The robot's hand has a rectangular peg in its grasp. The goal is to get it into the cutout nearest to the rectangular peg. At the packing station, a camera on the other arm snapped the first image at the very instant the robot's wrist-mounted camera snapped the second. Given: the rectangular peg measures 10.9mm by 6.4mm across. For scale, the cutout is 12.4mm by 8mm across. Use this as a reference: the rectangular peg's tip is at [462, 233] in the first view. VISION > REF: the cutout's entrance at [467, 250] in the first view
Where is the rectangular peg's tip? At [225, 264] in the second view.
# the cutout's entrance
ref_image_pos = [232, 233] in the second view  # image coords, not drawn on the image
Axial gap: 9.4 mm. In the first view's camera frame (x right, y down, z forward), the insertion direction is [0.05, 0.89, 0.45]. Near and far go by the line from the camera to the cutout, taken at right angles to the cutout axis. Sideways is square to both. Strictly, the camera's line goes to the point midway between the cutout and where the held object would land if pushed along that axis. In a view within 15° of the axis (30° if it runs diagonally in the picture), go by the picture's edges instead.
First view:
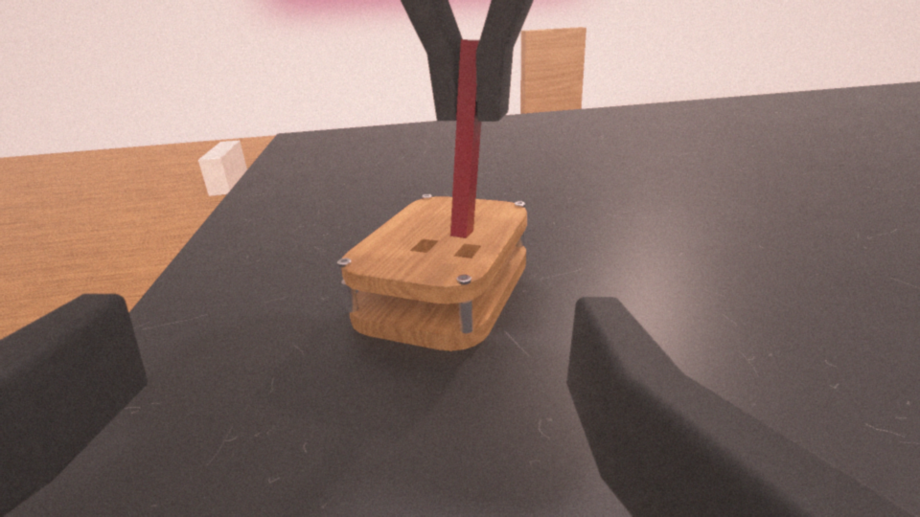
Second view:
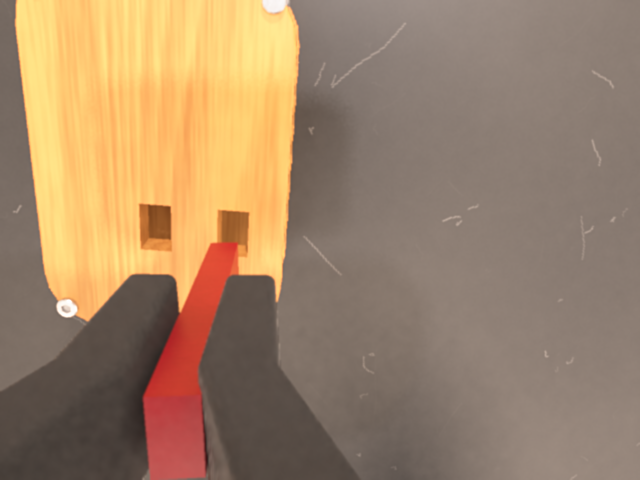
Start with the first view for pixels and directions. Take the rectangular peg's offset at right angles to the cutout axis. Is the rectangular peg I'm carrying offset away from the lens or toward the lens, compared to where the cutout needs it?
It's offset toward the lens.

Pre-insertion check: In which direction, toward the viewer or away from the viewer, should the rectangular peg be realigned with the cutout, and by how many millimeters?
Away from the viewer, 3.8 mm

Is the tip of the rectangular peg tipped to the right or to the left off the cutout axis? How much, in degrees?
left, 6°

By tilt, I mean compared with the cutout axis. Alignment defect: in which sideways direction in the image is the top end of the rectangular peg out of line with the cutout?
Right

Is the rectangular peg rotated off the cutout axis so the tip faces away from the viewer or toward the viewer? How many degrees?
toward, 6°

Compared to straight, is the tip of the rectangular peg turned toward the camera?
Yes

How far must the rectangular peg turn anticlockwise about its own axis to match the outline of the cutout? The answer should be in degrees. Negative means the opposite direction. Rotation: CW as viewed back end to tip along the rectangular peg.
-4

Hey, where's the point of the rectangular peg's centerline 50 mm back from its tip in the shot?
[470, 99]

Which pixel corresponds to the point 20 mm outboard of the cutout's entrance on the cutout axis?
[465, 204]

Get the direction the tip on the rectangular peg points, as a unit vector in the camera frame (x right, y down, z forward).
[-0.06, 0.93, 0.35]

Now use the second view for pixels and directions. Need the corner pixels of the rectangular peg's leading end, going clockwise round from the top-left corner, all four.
[210, 242], [237, 242], [239, 285], [212, 286]

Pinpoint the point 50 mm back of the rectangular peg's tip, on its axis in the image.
[197, 362]

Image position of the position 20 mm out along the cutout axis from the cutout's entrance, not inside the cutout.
[220, 267]

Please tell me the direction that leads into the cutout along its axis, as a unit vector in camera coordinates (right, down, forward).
[-0.01, -0.38, 0.93]

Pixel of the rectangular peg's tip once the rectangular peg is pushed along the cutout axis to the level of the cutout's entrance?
[230, 249]

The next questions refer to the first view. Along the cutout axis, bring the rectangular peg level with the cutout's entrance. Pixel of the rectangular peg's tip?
[463, 255]
